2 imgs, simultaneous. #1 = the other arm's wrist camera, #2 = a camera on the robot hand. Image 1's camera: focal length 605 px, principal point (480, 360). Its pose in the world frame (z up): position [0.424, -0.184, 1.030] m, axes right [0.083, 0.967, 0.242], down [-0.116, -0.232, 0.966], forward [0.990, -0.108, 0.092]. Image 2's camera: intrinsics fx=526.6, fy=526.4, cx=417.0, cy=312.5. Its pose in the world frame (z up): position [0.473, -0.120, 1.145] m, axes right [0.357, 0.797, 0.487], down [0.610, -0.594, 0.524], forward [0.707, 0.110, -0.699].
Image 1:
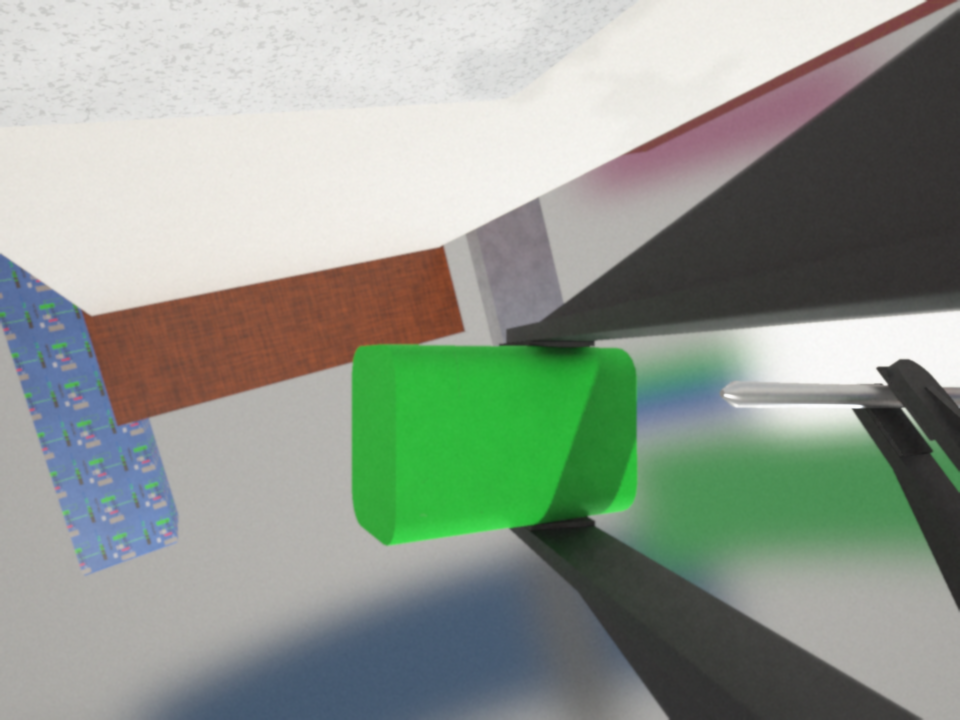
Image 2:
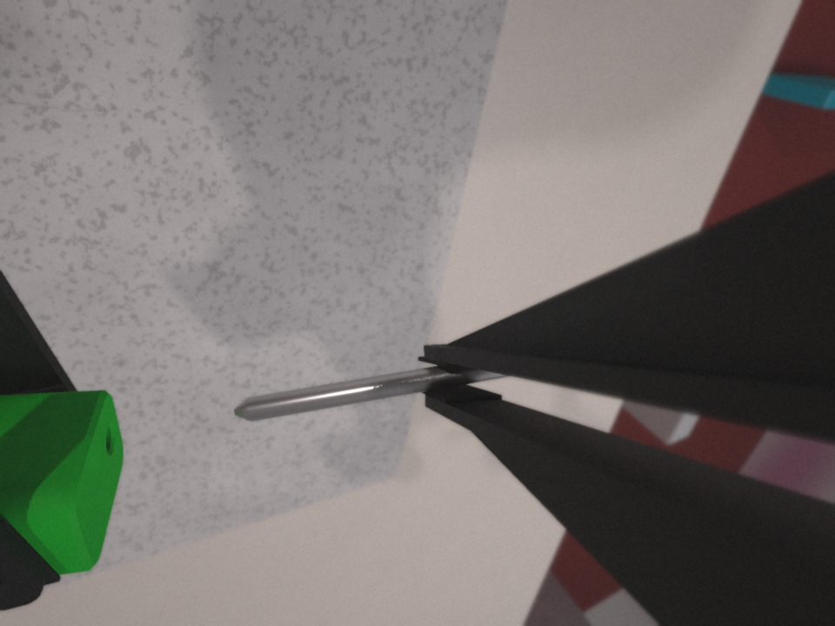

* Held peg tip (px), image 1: (722, 393)
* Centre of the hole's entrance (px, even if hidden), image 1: (604, 385)
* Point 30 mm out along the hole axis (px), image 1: (712, 383)
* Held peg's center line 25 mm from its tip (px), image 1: (818, 395)
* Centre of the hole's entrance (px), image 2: (110, 438)
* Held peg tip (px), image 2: (234, 412)
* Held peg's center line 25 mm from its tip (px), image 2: (353, 391)
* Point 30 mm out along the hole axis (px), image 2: (261, 427)
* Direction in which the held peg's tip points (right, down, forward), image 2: [-0.98, 0.15, -0.16]
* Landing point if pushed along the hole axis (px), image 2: (102, 420)
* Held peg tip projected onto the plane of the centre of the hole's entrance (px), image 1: (629, 396)

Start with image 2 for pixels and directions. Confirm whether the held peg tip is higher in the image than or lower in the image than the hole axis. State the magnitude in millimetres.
4 mm higher

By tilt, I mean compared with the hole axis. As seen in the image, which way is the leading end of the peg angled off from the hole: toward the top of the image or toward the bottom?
bottom

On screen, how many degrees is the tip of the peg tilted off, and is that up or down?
6°, down

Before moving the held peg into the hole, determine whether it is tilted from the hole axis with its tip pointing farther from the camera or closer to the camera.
Farther

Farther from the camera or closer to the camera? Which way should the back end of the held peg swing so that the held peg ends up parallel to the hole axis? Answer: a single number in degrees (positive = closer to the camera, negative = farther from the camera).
-9

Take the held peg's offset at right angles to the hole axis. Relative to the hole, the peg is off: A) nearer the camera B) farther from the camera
A

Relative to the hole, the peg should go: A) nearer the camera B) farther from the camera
B
